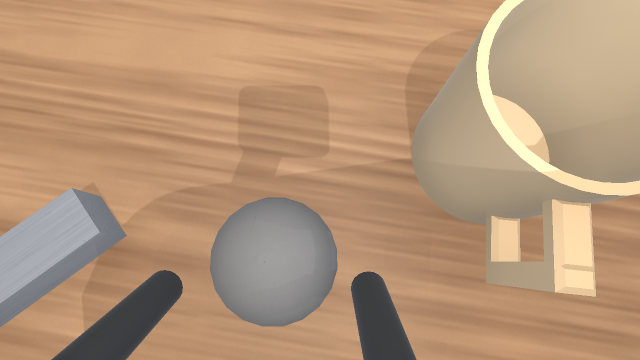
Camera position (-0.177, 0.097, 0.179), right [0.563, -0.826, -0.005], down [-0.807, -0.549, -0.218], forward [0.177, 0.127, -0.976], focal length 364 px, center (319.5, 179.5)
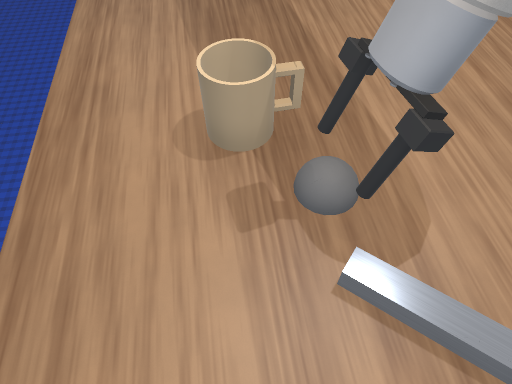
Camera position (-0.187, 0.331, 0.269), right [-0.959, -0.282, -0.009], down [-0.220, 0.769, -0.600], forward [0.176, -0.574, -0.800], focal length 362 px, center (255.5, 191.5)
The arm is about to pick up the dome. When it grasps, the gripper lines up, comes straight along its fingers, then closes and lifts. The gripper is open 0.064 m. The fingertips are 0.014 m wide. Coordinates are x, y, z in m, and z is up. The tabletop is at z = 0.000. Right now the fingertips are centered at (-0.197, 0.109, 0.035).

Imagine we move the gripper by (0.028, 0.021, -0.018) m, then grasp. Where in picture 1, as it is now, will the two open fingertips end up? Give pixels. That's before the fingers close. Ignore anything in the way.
(201, 202) and (343, 203)

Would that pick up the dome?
No.
